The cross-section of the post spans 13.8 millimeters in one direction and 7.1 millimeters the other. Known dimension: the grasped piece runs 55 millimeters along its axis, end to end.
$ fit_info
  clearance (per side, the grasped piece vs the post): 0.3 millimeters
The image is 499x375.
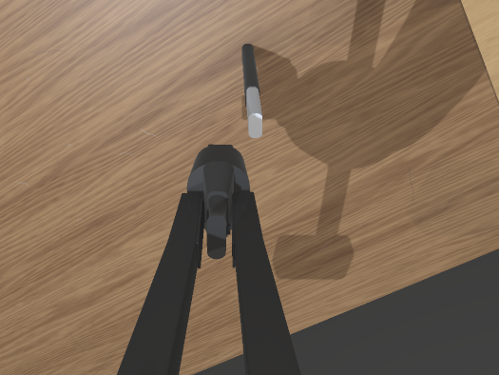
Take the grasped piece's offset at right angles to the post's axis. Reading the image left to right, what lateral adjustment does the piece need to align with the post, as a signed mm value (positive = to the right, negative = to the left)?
+17.8 mm

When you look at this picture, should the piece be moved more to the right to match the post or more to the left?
right

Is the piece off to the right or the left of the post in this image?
The left

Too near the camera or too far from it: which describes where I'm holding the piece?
Too far from it.
